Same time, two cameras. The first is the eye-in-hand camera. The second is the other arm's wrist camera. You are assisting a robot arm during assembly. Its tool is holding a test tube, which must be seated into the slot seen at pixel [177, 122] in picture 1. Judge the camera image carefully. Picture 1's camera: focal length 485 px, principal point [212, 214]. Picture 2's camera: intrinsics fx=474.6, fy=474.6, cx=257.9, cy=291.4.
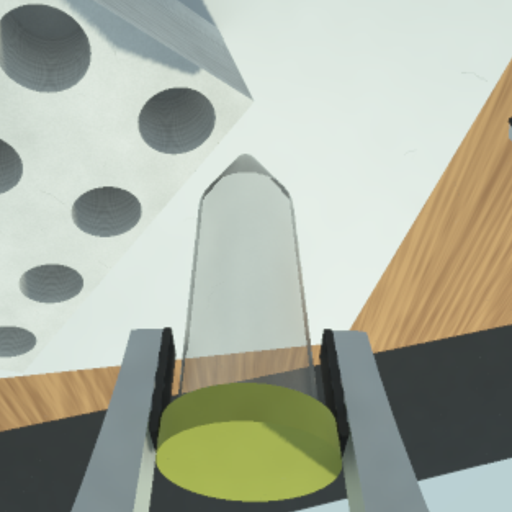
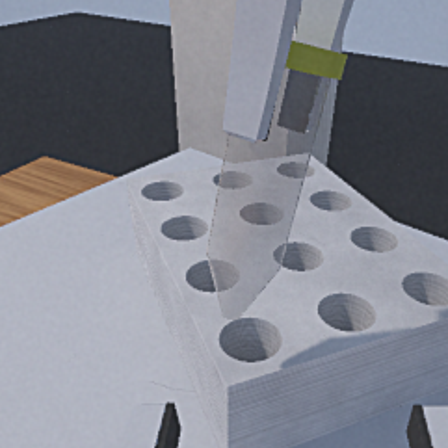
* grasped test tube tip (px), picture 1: [245, 162]
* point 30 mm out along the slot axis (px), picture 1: [191, 175]
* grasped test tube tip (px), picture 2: [230, 315]
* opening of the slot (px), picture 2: [250, 338]
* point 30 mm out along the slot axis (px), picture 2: [252, 285]
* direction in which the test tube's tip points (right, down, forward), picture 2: [-0.22, 0.86, 0.46]
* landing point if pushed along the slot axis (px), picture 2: [230, 365]
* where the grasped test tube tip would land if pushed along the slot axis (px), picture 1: [226, 115]
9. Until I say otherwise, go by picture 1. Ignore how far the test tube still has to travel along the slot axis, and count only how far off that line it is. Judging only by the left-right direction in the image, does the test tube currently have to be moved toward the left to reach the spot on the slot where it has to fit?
Yes
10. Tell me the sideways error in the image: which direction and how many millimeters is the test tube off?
Right, 18 mm
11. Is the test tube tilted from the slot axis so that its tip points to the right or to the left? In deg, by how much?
13 deg right
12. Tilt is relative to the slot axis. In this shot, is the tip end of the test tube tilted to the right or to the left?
It's tilted to the right.
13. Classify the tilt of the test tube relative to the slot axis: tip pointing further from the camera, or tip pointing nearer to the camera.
further
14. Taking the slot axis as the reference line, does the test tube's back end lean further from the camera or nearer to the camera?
nearer
